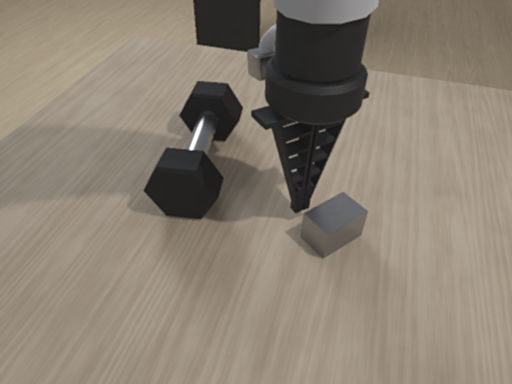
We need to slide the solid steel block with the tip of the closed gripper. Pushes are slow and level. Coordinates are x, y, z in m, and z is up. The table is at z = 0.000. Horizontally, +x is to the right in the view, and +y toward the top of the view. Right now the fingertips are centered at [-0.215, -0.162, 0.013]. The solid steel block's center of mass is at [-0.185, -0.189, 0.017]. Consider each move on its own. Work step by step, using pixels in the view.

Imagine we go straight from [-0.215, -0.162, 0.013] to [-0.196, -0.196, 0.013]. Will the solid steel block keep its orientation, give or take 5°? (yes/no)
Center of mass: [333, 224]
Path: [299, 207] to [322, 232]
Looking along the push, its line passes 0.013 m right of the center of mass.
Pushing on the right turns it counterclockwise.
Answer: no

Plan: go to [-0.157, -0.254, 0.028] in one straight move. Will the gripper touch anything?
Path of the gripper's tip: [299, 207] to [379, 273]
Height above the table: 0.013 m to 0.028 m
After 0.016 m, a finger hits the solid steel block at [324, 201].
Answer: Yes.
